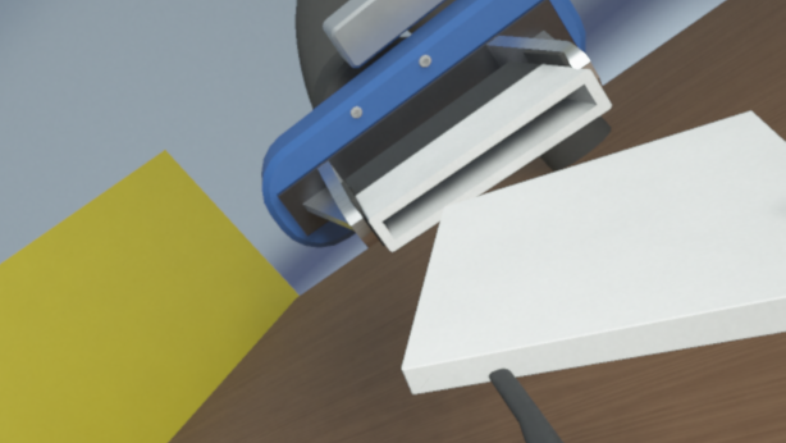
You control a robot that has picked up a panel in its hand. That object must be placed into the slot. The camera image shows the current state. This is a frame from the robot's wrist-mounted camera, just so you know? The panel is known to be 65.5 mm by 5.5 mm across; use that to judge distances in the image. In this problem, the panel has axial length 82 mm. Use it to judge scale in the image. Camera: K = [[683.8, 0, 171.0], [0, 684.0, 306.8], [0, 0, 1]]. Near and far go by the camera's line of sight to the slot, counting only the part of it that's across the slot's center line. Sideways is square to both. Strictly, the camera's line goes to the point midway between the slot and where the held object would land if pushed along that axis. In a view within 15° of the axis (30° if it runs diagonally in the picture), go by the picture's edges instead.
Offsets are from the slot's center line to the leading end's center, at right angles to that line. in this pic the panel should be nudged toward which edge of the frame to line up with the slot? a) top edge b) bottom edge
b
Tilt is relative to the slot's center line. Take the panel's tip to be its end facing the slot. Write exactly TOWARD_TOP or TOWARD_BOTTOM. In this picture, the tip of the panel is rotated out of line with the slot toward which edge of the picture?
TOWARD_TOP
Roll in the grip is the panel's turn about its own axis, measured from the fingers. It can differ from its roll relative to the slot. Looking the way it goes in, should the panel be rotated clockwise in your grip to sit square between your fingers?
No
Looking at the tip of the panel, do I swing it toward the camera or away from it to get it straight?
Toward
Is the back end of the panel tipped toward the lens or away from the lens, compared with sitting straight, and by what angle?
Toward the lens, 12°
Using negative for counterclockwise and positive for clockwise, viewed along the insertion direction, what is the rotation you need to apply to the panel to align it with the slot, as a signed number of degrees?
-12°
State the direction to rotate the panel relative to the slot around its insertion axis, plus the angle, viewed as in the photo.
counterclockwise, 12°
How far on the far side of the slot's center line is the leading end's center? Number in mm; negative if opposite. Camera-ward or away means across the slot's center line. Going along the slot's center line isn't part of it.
7.2
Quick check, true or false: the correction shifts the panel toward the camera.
True
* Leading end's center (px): (584, 174)
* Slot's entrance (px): (484, 166)
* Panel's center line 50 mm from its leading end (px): (602, 257)
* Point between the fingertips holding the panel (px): (661, 291)
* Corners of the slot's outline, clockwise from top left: (381, 221), (584, 83), (597, 105), (394, 240)
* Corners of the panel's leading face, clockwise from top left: (444, 206), (750, 110), (756, 134), (451, 224)
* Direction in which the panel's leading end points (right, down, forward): [0.41, -0.47, 0.79]
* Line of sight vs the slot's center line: 20°
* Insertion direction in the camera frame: [0.12, -0.37, 0.92]
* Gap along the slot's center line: 41.8 mm
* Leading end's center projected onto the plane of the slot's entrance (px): (523, 148)
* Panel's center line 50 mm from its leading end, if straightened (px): (706, 227)
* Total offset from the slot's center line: 11.9 mm
